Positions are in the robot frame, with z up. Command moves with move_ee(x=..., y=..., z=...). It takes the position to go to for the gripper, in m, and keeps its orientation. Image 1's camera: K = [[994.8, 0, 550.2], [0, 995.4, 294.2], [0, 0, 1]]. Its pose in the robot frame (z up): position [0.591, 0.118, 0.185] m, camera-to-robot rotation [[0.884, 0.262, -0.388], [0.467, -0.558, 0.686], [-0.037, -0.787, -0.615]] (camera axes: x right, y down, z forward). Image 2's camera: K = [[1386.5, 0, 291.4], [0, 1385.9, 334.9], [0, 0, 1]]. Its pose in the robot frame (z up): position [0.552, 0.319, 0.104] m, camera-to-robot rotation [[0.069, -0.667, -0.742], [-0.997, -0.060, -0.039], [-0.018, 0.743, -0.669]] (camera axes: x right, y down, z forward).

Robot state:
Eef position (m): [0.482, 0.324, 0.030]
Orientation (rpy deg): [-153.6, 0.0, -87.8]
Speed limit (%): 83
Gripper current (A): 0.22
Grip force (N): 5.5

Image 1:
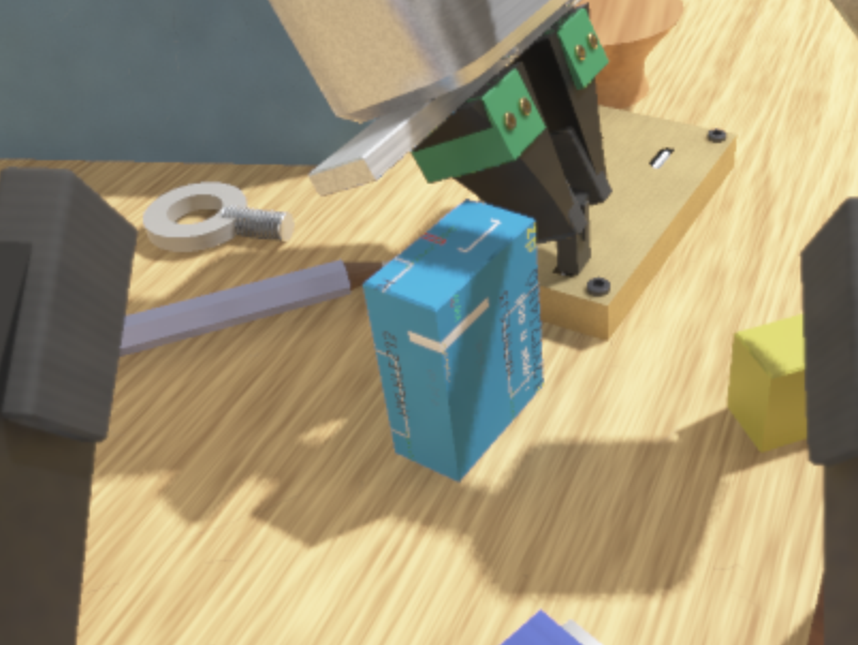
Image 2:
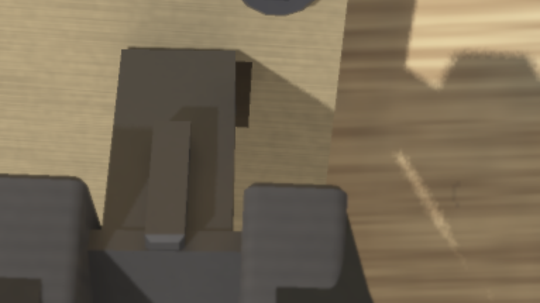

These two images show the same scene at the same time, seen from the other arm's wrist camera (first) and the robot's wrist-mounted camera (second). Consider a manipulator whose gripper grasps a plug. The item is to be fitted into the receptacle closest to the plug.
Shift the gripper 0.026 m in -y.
move_ee(x=0.482, y=0.298, z=0.030)
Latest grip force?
5.5 N
